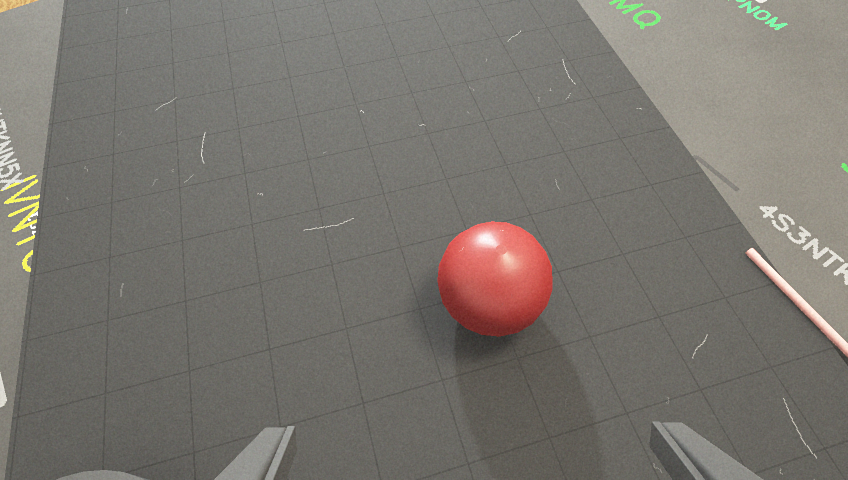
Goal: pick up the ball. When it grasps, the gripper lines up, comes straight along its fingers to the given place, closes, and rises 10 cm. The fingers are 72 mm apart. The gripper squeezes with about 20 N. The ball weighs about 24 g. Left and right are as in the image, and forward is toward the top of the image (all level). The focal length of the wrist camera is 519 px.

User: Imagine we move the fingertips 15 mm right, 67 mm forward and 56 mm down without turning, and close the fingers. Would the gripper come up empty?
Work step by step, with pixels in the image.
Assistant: Open fingertips: (395, 276) and (593, 274)
Their height above the table: 27 mm
Way in: clear.
The fingers overlap it by 16 mm from their tips.
Width at the pads: 40 mm
Once gripped, the pads press on it about 15° from head-on.
Weight: about 24 g
Center of mass: (494, 278)
The pads can hold that.
Answer: No
